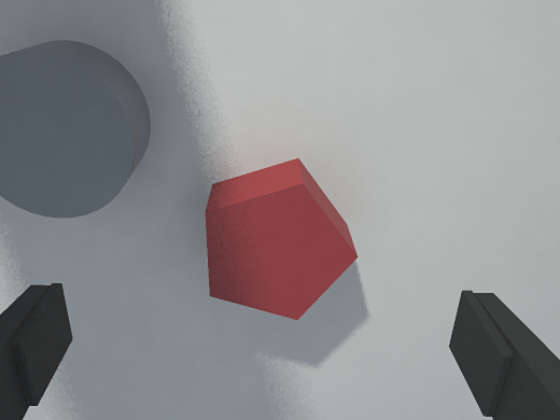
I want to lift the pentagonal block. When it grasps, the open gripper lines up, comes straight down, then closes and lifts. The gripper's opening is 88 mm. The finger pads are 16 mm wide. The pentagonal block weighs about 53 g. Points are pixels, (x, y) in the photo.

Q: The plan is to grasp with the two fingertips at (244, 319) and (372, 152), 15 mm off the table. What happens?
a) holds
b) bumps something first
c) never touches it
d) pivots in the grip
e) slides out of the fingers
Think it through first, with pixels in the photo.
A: Way in: clear.
The fingers overlap it by 12 mm from their tips.
Width at the pads: 50 mm
Once gripped, the pads press on it about 20° from head-on.
Weight: about 53 g
Center of mass: (273, 239), 10 mm horizontally from the middle of where it's gripped
The pads can hold that.
Answer: a
